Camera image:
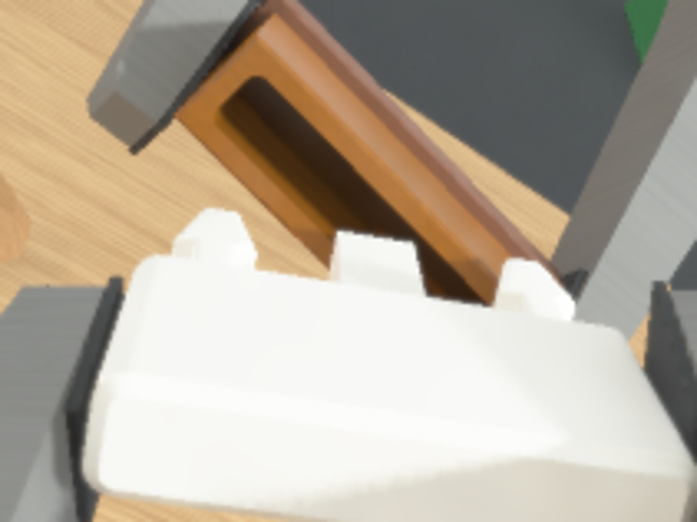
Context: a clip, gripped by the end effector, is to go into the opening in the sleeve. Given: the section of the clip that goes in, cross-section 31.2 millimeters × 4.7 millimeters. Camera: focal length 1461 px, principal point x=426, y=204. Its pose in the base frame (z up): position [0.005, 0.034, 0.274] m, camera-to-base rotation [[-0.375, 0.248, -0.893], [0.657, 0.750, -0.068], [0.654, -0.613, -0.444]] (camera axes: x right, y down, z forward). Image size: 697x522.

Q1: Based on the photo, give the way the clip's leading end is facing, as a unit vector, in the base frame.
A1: [-0.89, -0.33, -0.30]
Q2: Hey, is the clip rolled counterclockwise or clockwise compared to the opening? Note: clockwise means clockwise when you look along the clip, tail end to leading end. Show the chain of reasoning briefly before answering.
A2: Across its leading end, its midline runs from x=197, y=234 to x=536, y=289
Matched to the opening, that would run from x=246, y=143 to x=485, y=374
So it's rolled about 35° counterclockwise
=> counterclockwise
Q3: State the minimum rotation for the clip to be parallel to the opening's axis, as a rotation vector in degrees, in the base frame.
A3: [2, 0, -5]
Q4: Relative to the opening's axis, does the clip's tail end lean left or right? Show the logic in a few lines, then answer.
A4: Leading end at x=369, y=262
30 mm back along its center line: x=390, y=420
If it were straight, that would be at x=362, y=392
The difference has a component of 28.6 px right
At about 16.23 px/mm, that's 28.6 / 16.23 = 1.8 mm
Its tail end leans asin(1.8 / 30) = 3° that way, so its leading end points left
=> right
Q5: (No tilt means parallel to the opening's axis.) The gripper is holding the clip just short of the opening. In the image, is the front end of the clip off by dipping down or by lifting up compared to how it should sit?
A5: up
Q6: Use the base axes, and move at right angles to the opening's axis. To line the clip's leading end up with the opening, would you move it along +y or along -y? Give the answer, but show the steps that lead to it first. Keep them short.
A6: Move right ≈ 0.2 mm, along [-0.39, 0.65, 0.65]
Move toward the bottom of the picture ≈ -2.1 mm, along [0.04, 0.72, -0.70]
y: 0.2 × 0.65 + -2.1 × 0.72 = -1.4 mm
=> -y
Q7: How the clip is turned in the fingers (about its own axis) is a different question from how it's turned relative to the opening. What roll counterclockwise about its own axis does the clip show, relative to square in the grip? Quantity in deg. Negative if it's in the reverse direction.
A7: -10
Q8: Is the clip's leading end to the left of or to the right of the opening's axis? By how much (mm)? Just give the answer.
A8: left, 0.2 mm
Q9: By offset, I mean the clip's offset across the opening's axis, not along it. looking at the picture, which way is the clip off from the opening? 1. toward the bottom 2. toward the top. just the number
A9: 1
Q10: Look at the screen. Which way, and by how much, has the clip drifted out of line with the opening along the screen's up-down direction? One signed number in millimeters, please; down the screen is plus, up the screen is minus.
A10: +2.1 mm
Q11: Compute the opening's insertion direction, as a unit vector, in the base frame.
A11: [-0.92, -0.25, -0.31]
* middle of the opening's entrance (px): x=372, y=234
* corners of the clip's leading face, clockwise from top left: x=202, y=206, x=542, y=263, x=530, y=315, x=193, y=261
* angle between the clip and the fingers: 11°
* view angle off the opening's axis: 14°
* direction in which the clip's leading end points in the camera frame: [-0.08, -0.29, 0.95]
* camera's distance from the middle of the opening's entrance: 12.0 cm
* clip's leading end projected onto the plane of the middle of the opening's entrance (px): x=369, y=258
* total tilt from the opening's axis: 5°
